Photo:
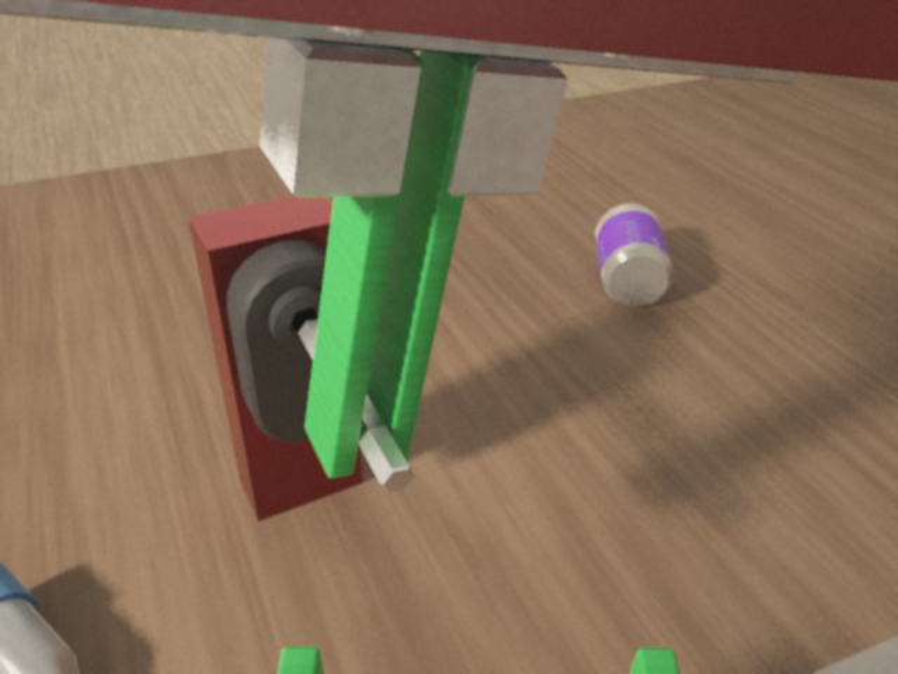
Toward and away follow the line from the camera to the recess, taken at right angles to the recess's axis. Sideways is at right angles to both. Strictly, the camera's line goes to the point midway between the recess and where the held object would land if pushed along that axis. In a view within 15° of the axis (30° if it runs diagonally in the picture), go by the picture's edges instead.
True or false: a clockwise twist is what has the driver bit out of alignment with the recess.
True
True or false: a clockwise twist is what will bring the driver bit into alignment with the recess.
False
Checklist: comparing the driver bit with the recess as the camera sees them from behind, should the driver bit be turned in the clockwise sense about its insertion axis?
No
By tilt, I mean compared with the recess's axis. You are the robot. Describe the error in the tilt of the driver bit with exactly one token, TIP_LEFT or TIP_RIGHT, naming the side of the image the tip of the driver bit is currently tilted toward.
TIP_RIGHT
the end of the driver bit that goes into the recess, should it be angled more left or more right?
left
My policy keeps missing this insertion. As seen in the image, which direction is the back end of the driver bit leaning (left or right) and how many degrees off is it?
Left, 3 degrees
